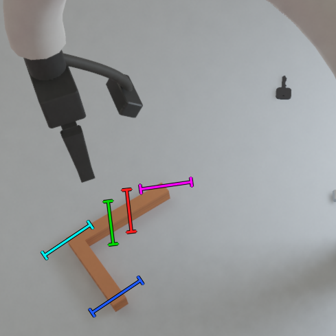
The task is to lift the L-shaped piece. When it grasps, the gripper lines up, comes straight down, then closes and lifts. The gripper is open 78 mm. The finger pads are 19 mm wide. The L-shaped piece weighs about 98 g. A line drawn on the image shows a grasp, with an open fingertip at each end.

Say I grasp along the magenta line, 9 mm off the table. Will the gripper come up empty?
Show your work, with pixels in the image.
Open fingertips: (140, 189) and (191, 182)
Way in: clear.
The fingers overlap it by 11 mm from their tips.
They only catch its edge, so the first finger pushes it aside.
Answer: Yes.
